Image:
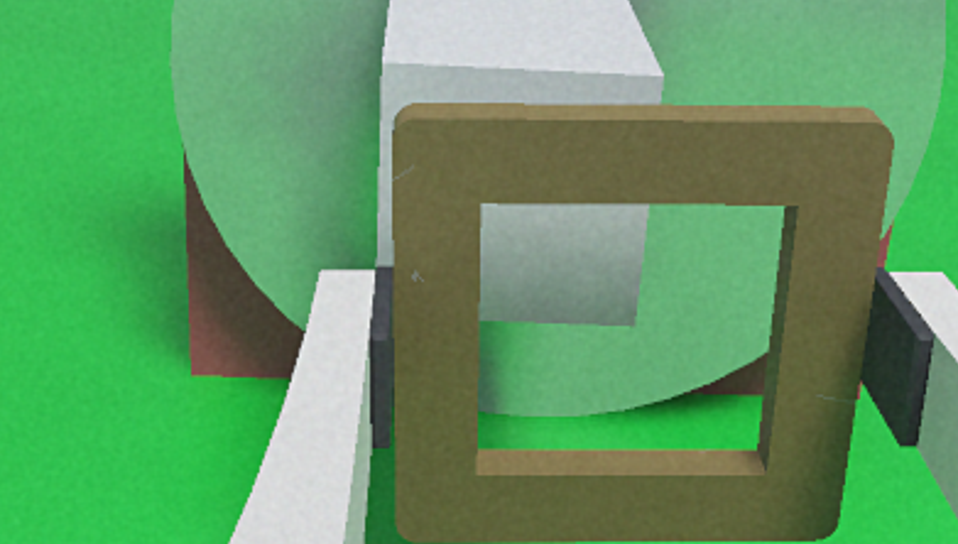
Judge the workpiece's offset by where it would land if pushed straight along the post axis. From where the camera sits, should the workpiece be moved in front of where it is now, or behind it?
in front

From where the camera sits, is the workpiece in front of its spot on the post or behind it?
behind

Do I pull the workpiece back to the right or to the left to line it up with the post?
left

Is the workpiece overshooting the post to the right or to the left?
right

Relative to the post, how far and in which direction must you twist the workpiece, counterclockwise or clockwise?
Twist it 2° clockwise.
